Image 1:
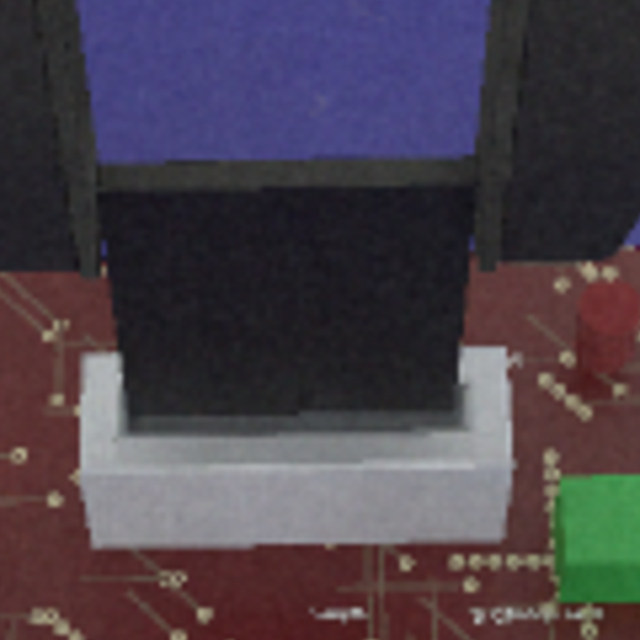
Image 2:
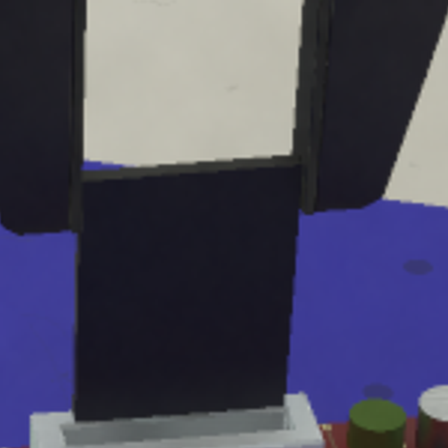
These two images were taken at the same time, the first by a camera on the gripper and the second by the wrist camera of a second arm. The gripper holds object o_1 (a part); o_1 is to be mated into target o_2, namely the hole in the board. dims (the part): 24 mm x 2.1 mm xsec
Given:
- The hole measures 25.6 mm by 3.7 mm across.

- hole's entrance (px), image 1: (295, 407)
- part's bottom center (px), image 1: (290, 403)
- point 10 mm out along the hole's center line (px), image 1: (293, 343)
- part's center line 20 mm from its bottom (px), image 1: (288, 267)
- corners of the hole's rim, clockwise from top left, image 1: (123, 388), (466, 381), (468, 426), (122, 432)
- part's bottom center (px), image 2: (178, 410)
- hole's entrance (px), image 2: (175, 426)
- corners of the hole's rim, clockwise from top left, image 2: (61, 425), (283, 408), (291, 427), (66, 444)
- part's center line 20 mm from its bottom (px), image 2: (185, 261)
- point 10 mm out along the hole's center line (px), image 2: (179, 353)
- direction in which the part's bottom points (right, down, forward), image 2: [0.06, 0.80, 0.60]
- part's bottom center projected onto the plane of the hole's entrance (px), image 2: (177, 423)
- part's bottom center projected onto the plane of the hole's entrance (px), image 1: (290, 414)
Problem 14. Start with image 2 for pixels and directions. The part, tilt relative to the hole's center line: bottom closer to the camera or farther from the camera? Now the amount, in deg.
0 degrees
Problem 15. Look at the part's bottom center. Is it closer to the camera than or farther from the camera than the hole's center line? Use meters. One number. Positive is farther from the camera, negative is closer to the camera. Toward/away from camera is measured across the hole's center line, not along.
+0.0006
